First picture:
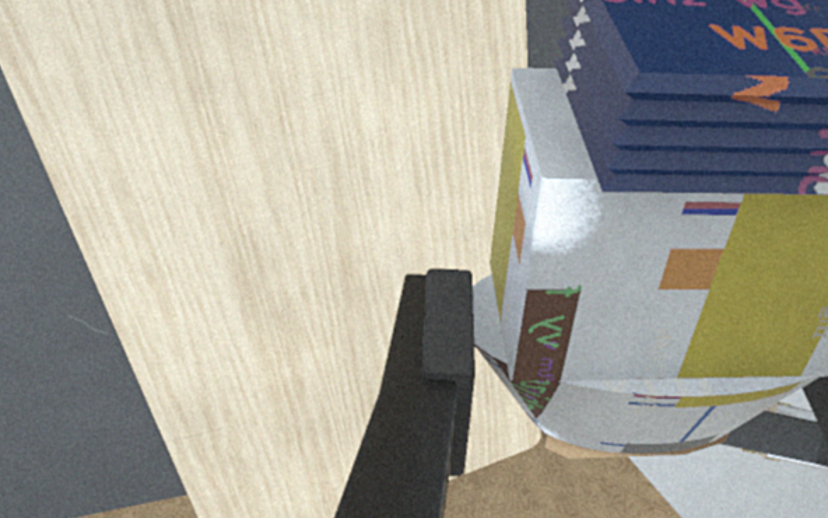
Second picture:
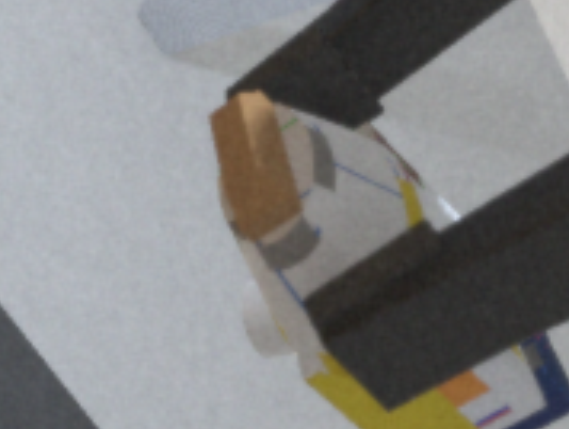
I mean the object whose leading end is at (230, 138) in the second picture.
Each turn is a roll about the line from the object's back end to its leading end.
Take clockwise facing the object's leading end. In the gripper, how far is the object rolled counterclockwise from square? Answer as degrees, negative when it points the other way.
-5
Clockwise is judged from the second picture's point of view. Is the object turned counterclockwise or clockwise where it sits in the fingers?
Clockwise
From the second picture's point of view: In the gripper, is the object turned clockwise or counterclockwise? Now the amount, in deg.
Clockwise, 5 degrees
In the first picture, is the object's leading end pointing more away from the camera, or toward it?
Away
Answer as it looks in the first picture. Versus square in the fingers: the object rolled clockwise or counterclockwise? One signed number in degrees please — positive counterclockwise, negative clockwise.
+5
